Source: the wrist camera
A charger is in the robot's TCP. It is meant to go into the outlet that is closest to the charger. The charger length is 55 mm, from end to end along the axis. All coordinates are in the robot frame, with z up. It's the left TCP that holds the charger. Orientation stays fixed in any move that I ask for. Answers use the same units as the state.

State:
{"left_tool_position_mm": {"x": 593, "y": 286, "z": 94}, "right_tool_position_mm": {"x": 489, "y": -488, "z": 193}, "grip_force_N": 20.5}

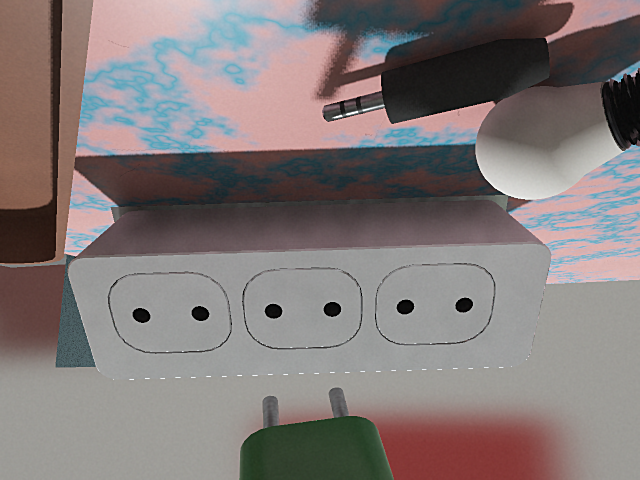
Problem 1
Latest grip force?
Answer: 20.5 N
